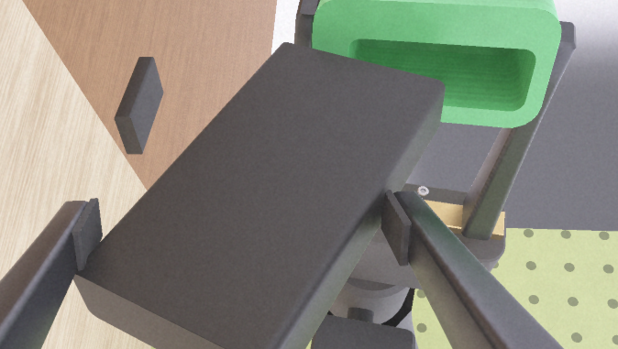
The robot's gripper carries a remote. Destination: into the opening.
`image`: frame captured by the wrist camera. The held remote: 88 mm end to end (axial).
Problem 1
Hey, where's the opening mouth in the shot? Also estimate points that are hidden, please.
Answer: (435, 75)
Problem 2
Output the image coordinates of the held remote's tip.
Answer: (357, 84)
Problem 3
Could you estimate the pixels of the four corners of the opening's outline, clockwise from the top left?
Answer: (348, 37), (539, 50), (522, 112), (344, 97)
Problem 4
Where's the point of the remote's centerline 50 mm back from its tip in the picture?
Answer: (263, 209)
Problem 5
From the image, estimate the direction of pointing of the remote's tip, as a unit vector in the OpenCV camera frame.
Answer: [0.53, -0.67, 0.53]
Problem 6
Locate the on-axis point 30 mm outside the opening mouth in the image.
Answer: (432, 133)
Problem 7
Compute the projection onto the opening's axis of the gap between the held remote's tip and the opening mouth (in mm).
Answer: 11.9 mm
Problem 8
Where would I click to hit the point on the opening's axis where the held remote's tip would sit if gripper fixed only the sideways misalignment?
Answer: (434, 96)
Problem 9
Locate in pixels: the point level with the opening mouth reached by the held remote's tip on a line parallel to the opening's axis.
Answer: (362, 64)
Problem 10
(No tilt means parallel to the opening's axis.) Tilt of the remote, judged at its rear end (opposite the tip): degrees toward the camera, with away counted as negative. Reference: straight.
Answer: -10°
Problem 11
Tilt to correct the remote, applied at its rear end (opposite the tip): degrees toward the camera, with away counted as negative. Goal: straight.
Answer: 10°
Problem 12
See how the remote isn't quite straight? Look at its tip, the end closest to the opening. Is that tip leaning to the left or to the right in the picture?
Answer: Right
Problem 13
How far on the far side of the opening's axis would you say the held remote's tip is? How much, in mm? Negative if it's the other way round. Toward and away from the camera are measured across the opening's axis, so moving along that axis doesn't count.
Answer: -1.3
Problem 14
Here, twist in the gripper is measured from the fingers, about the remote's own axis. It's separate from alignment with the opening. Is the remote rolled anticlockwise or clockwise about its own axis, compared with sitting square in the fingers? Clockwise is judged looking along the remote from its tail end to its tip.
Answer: anticlockwise
